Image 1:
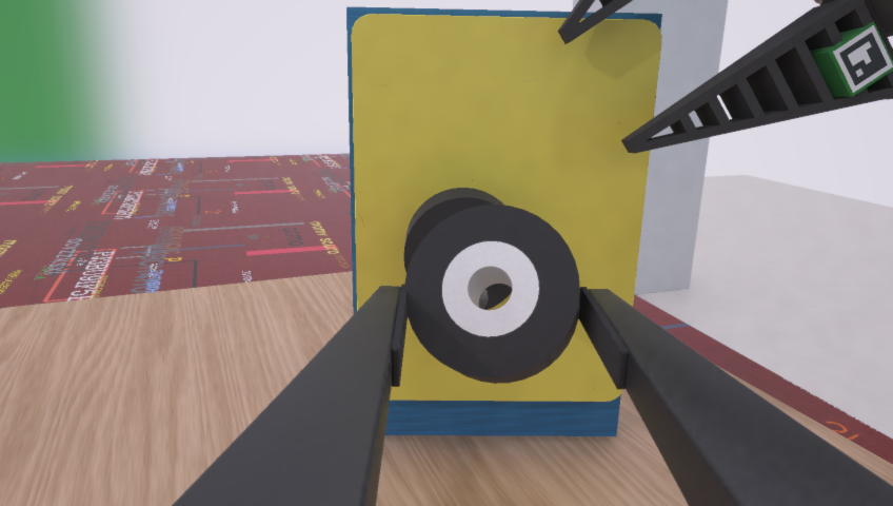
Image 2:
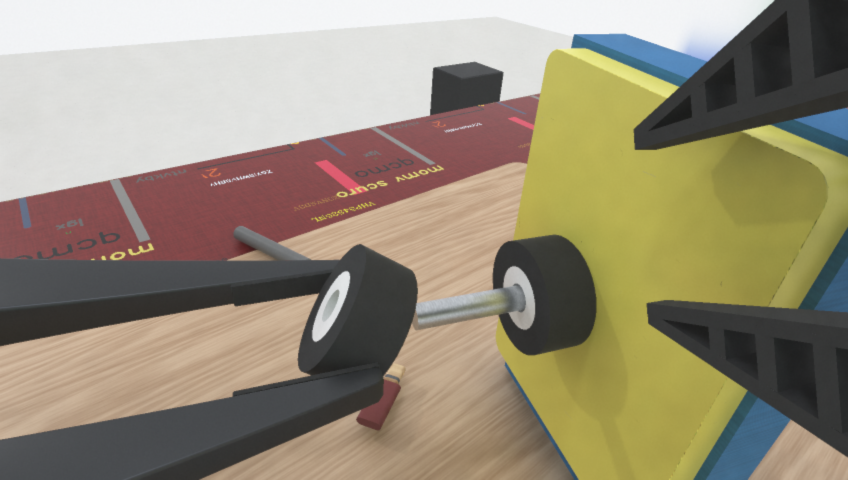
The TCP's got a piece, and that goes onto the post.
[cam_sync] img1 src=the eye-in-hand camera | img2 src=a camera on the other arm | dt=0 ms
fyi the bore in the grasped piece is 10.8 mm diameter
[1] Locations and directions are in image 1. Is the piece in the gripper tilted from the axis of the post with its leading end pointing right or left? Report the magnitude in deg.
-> 5 degrees right
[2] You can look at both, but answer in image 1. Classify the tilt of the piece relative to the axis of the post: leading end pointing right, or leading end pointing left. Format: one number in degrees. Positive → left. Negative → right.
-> -5
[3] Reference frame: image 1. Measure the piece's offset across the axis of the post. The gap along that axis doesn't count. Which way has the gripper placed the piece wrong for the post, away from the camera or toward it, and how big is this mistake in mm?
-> Toward the camera, 2.0 mm.
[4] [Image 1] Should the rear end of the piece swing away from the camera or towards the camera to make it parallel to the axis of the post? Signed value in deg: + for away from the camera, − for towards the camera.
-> 34
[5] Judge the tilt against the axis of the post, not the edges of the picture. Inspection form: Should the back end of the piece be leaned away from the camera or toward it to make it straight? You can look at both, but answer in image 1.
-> The back end should be leaned 34° away from the camera.
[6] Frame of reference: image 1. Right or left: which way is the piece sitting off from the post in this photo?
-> right
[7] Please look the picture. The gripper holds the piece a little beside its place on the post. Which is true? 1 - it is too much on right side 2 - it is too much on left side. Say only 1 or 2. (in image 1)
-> 1
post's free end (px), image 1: (472, 298)
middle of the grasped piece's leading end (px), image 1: (498, 303)
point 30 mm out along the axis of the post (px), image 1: (479, 341)
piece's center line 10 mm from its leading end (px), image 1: (494, 295)
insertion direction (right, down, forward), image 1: [-0.02, -0.29, 0.96]
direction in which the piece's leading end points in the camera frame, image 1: [0.20, 0.26, 0.95]
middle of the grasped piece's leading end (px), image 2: (382, 328)
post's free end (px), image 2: (414, 317)
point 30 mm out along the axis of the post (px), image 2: (326, 333)
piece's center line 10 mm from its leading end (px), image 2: (355, 316)
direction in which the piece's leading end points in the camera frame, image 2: [0.82, 0.44, 0.36]
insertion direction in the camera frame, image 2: [0.95, -0.13, 0.30]
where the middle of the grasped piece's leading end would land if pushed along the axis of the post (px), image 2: (420, 321)
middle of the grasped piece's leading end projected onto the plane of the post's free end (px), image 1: (494, 286)
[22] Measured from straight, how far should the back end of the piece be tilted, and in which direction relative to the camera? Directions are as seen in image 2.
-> 14°, away from the camera
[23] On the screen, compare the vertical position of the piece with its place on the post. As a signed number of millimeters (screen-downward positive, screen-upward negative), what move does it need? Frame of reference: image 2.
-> -1.8 mm
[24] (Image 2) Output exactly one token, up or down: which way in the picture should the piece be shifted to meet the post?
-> up
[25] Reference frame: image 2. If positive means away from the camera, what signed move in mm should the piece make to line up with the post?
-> +7.0 mm
